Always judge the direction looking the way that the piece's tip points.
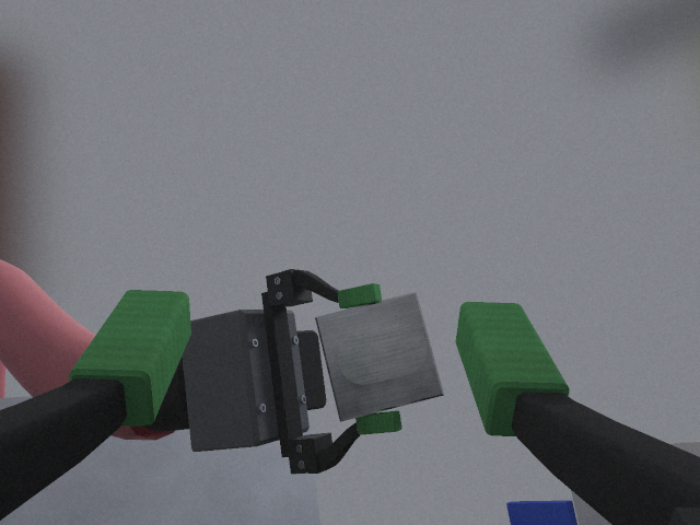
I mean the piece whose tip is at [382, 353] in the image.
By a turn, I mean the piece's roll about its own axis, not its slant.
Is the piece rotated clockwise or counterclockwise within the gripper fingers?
Clockwise
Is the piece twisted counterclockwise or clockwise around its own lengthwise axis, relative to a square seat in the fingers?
Clockwise
